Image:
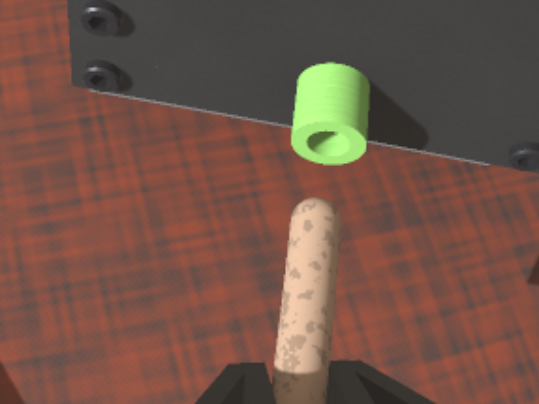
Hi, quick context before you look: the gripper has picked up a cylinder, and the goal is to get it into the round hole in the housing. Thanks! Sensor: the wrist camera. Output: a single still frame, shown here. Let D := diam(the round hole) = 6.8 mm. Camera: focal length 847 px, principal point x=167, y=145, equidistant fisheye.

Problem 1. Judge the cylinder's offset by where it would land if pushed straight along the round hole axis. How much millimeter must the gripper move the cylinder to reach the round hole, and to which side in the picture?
1 mm to the right
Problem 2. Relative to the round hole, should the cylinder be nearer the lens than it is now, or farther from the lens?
Farther
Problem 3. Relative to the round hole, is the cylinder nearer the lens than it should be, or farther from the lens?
Nearer
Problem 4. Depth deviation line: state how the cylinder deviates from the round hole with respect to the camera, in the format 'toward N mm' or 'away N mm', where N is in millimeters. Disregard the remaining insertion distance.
toward 11 mm
